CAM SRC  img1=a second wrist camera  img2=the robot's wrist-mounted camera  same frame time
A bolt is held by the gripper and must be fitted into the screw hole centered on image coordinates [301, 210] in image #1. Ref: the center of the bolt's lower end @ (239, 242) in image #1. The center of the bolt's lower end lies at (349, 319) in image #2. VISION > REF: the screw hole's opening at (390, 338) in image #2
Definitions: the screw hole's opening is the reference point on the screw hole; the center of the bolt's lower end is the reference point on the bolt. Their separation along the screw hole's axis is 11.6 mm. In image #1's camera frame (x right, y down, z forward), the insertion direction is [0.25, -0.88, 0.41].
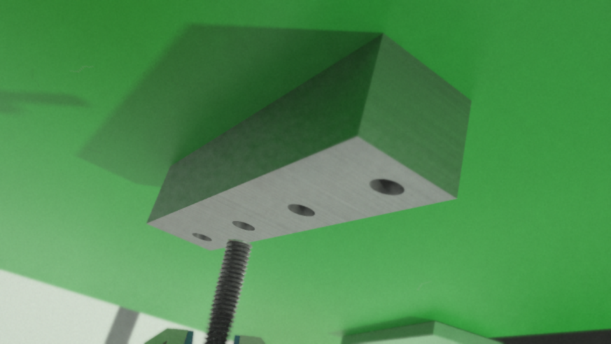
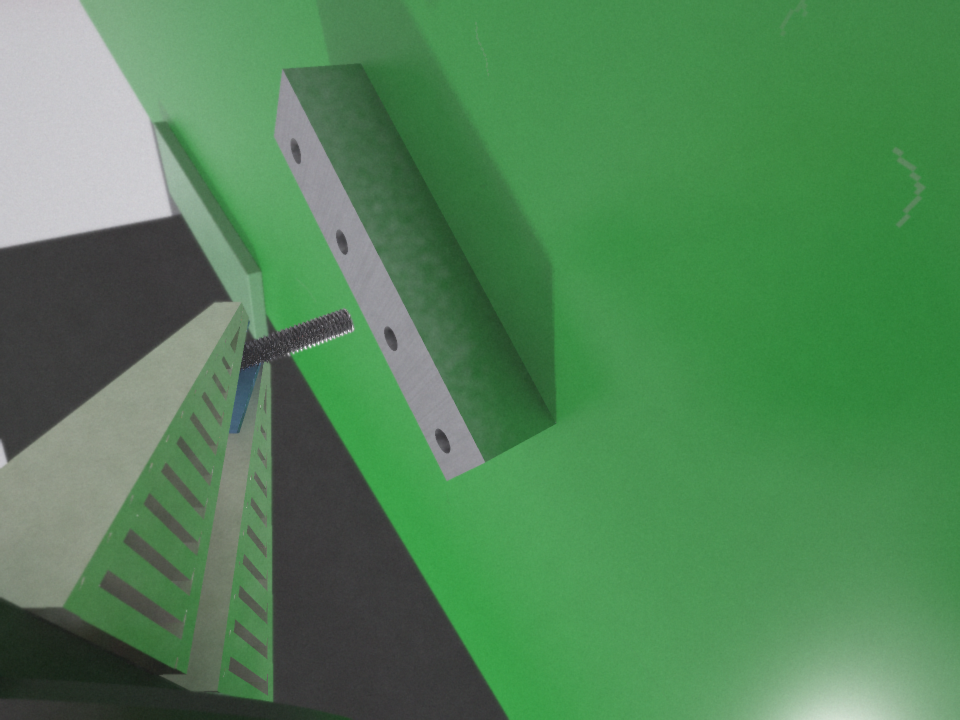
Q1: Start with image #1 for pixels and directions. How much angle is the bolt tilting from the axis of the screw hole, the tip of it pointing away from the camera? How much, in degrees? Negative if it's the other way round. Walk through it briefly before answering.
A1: If it were straight, the bolt would be seen about 75° from end-on
It's seen about 78° from end-on
Its back end leans 78 - 75 = 3° farther from the camera, so its tip points closer to the camera
Final answer: -3
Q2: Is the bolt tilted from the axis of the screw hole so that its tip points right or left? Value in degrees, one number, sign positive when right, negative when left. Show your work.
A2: Tip at (239, 242)
20 mm back along its center line: (217, 334)
If it were straight, that would be at (210, 332)
The difference has a component of 7.6 px right
At about 4.82 px/mm, that's 7.6 / 4.82 = 1.6 mm
Its back end leans asin(1.6 / 20) = 5° that way, so its tip points left
Final answer: -5
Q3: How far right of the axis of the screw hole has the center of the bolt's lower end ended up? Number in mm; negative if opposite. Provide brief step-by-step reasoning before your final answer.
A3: Tip at (239, 242), screw hole at (301, 210)
Gap along the axis ≈ 11.6 mm
Pushed straight in, it lands at (255, 195)
Its miss has a component of 48.1 px left
Scale that way ≈ 4.3 px/mm
Offset = 48.1 / 4.3 = 11.2 mm
Final answer: -11.2
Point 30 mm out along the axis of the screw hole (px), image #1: (264, 340)
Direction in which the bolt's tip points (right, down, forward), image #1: [0.19, -0.91, 0.36]
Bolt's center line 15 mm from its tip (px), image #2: (284, 342)
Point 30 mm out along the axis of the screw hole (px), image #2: (274, 380)
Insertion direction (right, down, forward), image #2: [0.79, -0.33, 0.51]
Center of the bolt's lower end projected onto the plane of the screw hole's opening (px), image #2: (393, 305)
